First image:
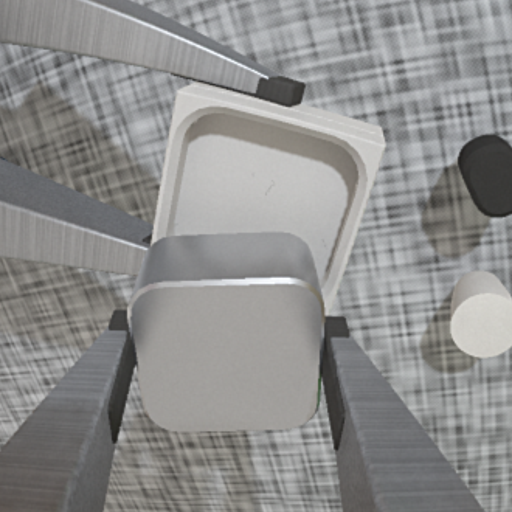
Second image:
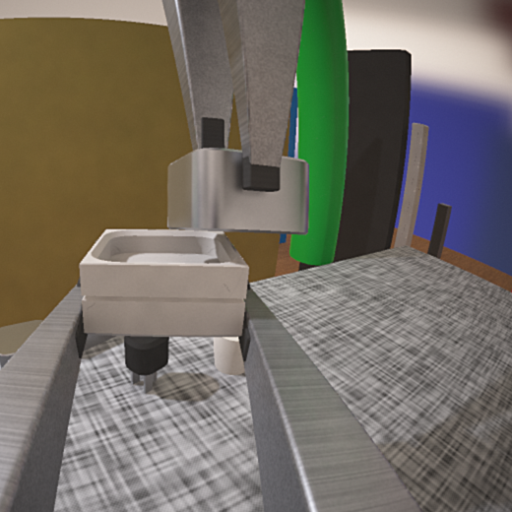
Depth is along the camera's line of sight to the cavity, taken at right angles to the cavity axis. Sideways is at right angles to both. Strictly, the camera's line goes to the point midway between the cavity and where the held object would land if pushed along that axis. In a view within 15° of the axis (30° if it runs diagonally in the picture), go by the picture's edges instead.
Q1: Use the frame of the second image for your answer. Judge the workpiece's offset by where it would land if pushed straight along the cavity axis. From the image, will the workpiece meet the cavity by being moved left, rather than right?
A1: Yes

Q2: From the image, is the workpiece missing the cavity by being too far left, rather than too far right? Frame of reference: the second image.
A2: No

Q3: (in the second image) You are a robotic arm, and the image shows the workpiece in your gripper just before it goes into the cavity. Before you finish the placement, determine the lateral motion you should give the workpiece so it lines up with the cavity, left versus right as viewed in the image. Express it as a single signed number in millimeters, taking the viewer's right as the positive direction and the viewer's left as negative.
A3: -24.1 mm

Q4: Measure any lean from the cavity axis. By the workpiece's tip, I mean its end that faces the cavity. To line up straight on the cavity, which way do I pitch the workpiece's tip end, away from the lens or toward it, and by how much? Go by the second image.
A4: Away from the lens, 10.7°

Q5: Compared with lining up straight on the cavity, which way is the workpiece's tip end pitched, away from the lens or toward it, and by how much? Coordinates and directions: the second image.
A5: Toward the lens, 10.7°
